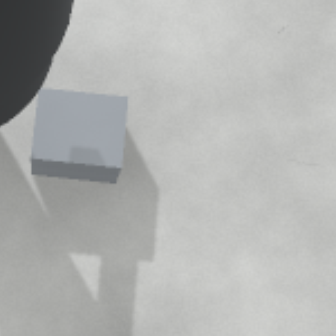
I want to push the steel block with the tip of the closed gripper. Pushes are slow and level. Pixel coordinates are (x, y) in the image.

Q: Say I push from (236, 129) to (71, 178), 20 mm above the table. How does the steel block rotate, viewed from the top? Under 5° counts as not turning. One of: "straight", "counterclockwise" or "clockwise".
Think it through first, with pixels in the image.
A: In the image, it goes mostly left.
The center of mass is at (78, 137). Projected to the push's height, it's at (79, 132).
The push's line passes below the center of mass.
Pushing left, below the center of mass, turns it clockwise.
Answer: clockwise
